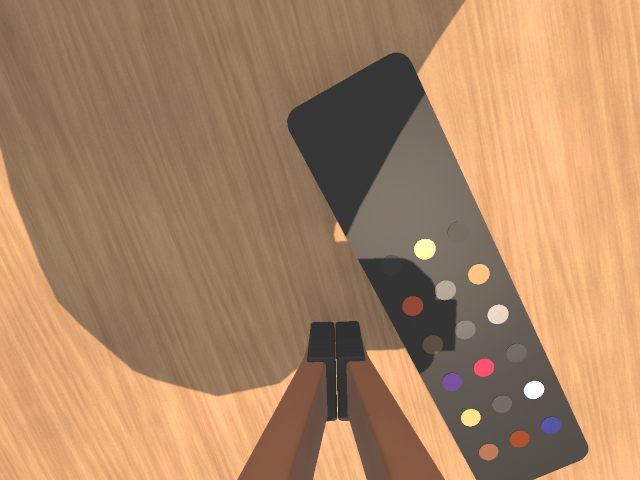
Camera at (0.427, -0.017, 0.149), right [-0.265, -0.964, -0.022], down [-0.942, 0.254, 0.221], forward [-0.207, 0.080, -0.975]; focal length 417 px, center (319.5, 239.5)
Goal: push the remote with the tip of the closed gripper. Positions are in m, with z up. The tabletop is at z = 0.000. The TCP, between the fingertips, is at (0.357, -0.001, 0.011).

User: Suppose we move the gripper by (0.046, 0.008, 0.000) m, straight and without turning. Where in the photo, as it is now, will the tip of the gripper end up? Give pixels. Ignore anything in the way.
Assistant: (278, 234)

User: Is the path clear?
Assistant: Yes.
